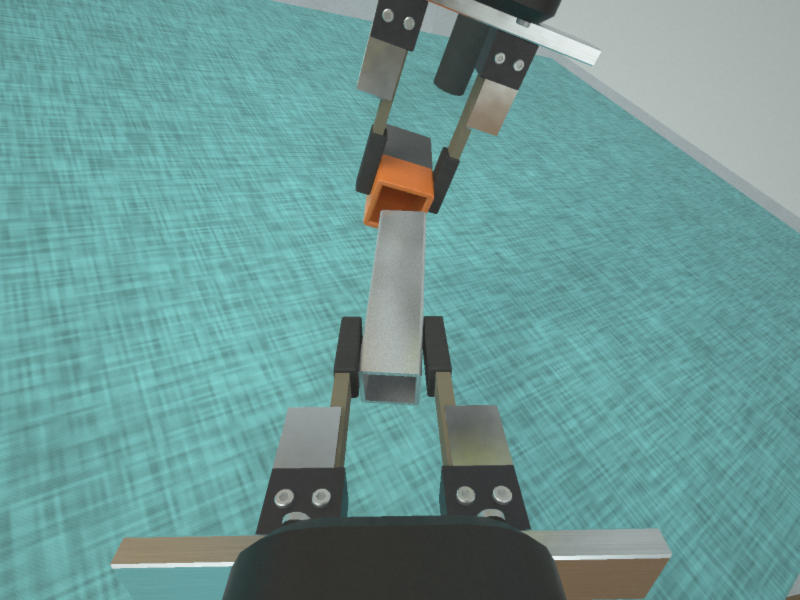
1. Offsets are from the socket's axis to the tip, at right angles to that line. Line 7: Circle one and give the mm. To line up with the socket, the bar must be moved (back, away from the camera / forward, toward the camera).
Forward, toward the camera, 2.7 mm

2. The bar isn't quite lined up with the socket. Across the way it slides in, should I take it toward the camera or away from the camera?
toward

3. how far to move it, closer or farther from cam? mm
closer, 2.7 mm

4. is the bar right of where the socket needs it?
yes

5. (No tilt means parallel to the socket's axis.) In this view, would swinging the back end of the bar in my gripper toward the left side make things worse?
Yes

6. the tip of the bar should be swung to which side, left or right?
left

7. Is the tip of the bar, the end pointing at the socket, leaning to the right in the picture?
Yes

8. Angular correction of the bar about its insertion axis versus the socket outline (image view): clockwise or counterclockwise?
clockwise
